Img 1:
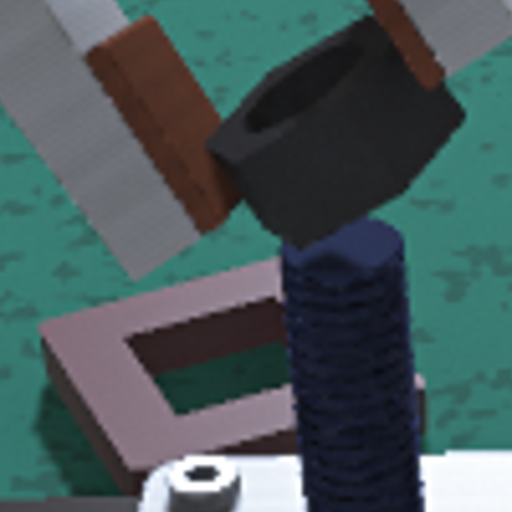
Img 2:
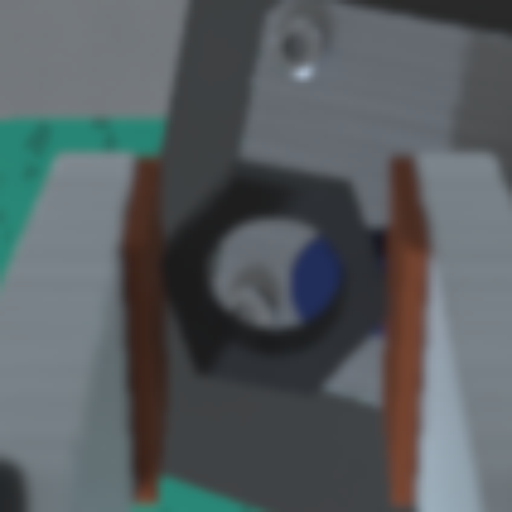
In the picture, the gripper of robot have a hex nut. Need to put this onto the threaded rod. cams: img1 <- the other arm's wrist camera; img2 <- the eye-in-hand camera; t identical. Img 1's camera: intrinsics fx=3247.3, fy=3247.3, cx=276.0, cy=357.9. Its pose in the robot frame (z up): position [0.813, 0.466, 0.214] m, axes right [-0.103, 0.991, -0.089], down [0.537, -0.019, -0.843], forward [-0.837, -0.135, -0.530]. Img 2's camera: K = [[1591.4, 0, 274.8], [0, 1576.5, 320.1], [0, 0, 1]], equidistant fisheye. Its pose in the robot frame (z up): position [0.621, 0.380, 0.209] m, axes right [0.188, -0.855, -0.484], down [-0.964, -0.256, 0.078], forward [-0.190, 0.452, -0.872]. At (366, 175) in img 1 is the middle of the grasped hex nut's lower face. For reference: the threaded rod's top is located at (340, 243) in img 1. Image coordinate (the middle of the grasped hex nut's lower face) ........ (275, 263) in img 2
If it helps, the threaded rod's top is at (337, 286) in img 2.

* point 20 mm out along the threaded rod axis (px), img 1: (319, 8)
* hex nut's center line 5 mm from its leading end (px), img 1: (328, 123)
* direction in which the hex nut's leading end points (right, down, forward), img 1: [0.57, 0.75, 0.33]
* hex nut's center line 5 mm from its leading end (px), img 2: (275, 277)
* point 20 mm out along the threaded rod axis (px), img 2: (214, 302)
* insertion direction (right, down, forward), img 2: [0.48, -0.08, 0.87]
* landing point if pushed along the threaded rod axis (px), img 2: (314, 259)
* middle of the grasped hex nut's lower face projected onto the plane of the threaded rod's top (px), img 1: (373, 254)

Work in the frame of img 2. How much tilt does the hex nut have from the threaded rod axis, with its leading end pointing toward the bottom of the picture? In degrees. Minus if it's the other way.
-14

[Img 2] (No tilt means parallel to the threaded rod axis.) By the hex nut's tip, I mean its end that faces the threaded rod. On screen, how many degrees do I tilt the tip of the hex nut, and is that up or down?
14°, down

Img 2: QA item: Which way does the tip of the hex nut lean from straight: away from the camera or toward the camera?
The tip leans 28° away from the camera.

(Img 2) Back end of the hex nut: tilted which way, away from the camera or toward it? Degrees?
Toward the camera, 28°

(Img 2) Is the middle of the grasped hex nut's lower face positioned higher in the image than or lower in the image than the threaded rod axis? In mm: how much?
2.5 mm higher

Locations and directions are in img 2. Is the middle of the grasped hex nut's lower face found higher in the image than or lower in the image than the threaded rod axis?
higher

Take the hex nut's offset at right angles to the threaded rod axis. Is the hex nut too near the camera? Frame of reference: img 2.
No

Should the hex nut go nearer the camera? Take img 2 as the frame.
Yes

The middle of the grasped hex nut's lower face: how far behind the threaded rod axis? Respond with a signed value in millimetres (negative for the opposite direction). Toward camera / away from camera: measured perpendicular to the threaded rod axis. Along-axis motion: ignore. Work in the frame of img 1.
-2.1

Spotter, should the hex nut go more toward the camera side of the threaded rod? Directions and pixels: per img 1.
No
